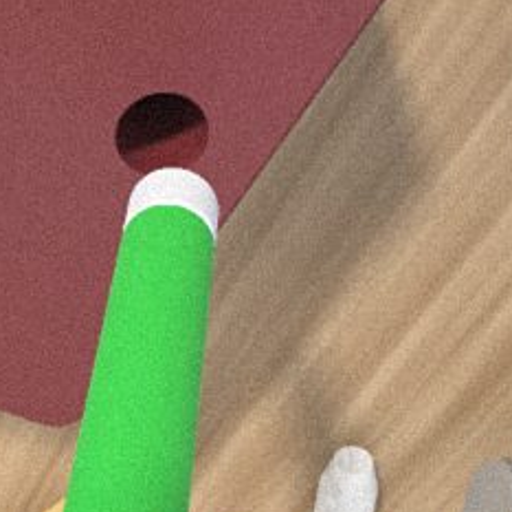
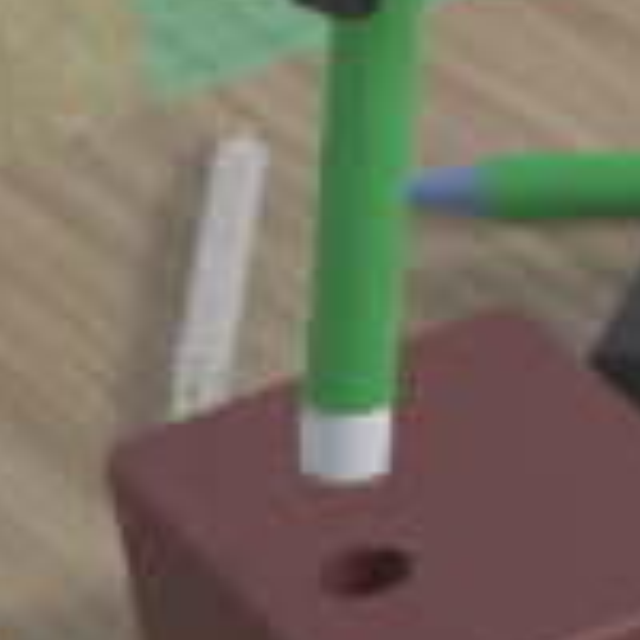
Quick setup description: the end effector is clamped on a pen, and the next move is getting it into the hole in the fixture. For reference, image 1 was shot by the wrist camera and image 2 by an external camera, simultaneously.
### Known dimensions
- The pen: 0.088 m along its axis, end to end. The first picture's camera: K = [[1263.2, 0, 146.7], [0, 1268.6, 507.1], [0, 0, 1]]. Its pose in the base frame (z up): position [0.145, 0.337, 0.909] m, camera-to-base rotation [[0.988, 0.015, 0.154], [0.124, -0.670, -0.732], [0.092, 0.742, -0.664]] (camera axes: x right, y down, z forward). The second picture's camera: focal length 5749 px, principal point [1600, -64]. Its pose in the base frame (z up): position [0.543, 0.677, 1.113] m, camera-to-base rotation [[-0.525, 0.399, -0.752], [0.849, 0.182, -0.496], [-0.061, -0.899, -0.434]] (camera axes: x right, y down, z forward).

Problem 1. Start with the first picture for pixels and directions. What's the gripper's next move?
Swing the pen's back end 9 degrees to the right and 10 degrees further from the camera, pivoting on its leading end. Then slide it straight in.
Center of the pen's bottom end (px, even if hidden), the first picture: [174, 206]
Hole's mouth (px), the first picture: [162, 135]
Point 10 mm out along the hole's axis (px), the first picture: [171, 187]
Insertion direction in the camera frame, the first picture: [-0.09, -0.74, 0.66]
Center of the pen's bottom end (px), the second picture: [342, 470]
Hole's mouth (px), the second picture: [364, 571]
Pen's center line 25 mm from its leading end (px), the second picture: [358, 260]
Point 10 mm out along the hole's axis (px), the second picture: [349, 493]
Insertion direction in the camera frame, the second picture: [0.06, 0.90, 0.43]
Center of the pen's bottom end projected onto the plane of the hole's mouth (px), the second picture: [361, 571]
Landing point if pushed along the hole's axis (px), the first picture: [162, 138]
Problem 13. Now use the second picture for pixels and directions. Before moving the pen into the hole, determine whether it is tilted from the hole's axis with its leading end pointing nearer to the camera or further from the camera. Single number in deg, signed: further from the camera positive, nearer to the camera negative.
-3
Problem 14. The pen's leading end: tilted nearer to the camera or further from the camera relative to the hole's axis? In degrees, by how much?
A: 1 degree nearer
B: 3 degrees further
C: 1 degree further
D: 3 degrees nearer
D
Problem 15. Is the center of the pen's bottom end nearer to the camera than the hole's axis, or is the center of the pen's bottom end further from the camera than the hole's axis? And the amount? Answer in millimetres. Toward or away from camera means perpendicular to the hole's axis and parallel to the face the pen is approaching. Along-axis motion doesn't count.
0.2 mm further
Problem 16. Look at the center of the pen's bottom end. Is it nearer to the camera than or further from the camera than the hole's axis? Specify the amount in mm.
0.2 mm further
